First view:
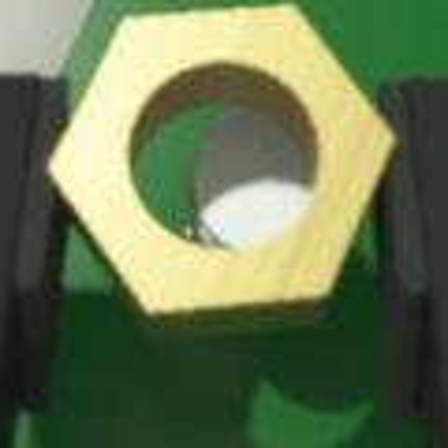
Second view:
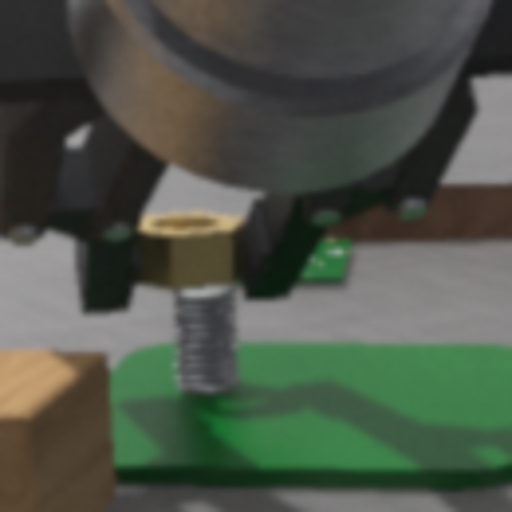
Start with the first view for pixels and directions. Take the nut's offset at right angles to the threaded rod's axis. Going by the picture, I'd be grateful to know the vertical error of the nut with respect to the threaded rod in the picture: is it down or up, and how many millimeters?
Down, 2 mm
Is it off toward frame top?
No
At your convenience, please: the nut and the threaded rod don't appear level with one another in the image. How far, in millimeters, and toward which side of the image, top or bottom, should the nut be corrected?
Toward the top, 2 mm
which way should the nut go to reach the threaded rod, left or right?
right
